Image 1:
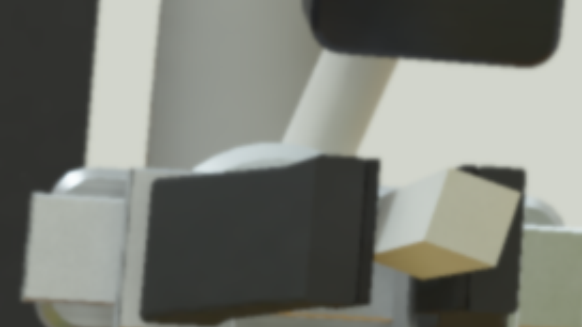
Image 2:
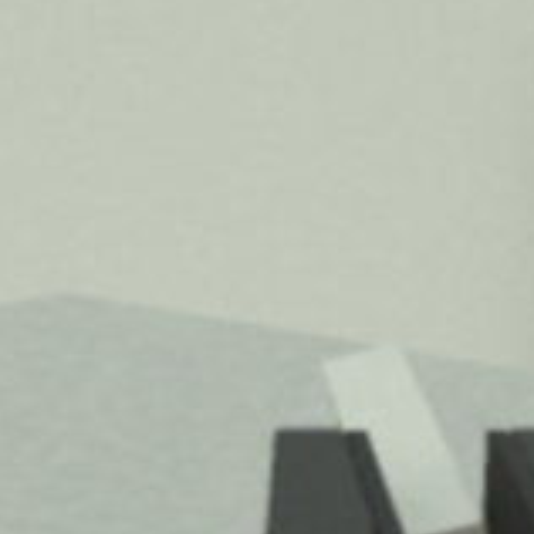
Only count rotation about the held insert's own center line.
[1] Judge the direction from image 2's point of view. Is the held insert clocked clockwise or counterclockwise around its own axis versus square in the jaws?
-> counterclockwise
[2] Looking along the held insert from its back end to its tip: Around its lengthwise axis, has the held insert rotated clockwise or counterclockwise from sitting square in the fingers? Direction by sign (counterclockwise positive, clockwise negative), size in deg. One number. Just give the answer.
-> +16
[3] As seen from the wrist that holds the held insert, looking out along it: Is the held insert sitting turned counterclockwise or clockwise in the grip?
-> counterclockwise
